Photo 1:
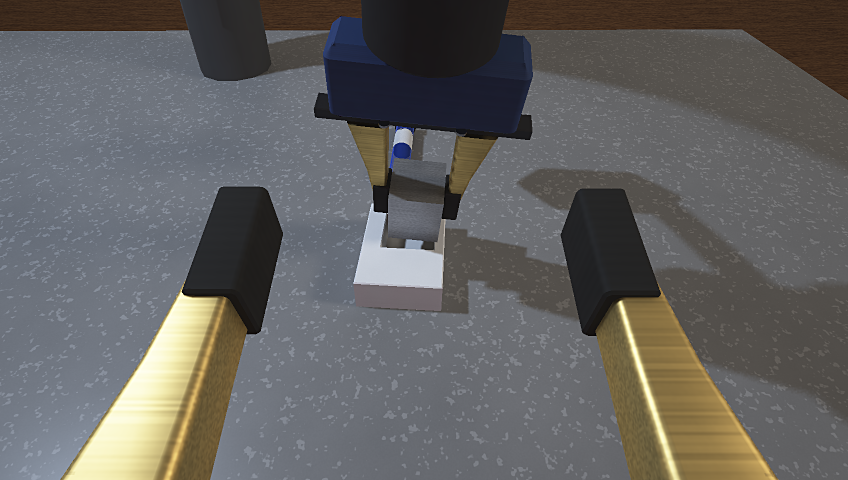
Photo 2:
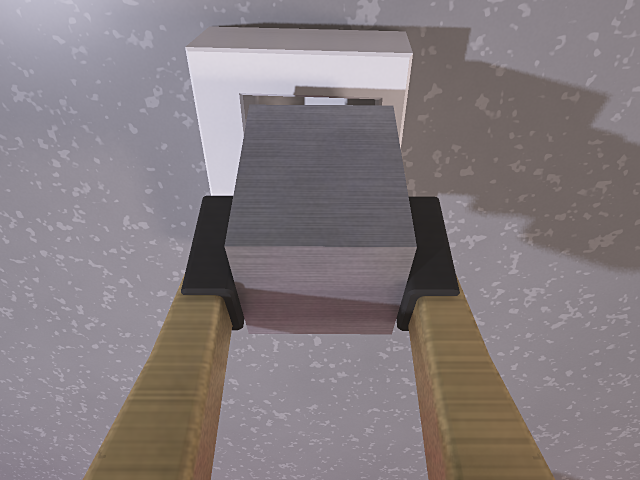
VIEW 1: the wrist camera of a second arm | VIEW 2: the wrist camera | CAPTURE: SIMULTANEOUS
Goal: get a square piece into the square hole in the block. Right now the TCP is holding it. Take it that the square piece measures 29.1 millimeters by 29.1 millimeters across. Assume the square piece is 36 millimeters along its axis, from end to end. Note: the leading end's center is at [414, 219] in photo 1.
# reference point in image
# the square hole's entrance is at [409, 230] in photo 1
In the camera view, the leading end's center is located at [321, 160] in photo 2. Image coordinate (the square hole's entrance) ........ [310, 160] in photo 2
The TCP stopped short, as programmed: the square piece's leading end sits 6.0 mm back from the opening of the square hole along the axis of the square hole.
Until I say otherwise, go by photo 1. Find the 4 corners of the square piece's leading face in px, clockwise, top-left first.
[393, 198], [440, 203], [437, 242], [387, 237]
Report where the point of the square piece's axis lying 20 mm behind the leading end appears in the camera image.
[416, 199]
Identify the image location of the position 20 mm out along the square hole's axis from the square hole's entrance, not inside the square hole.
[409, 204]
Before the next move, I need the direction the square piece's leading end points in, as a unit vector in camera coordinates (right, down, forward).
[-0.07, 0.55, 0.83]
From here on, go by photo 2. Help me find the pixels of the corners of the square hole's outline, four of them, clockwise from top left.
[242, 95], [379, 100], [369, 215], [254, 209]
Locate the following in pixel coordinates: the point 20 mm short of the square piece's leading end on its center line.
[320, 227]
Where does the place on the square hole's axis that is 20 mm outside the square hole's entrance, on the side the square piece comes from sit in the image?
[302, 205]
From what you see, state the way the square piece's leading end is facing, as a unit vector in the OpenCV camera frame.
[0.00, -0.79, 0.62]
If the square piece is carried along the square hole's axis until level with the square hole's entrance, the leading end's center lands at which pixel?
[322, 148]
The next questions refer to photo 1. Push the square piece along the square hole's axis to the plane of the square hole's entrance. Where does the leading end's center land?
[414, 227]
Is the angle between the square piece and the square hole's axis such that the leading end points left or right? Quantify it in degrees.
3° left
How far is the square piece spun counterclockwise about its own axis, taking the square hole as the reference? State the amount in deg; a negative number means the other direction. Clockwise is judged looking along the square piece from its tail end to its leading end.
0
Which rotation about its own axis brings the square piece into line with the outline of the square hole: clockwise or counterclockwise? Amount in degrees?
0°
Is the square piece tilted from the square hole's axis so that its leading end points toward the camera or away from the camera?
away
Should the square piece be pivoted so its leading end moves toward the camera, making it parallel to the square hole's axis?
yes
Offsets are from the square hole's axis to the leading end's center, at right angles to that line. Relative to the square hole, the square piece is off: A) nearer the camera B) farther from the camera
B
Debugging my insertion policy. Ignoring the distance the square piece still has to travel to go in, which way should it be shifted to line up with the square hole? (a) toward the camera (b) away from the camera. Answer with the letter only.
a
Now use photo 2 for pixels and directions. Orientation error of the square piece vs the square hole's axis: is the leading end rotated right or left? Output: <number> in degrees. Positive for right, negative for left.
-6
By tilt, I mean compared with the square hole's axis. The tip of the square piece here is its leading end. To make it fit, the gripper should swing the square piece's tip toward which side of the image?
Right
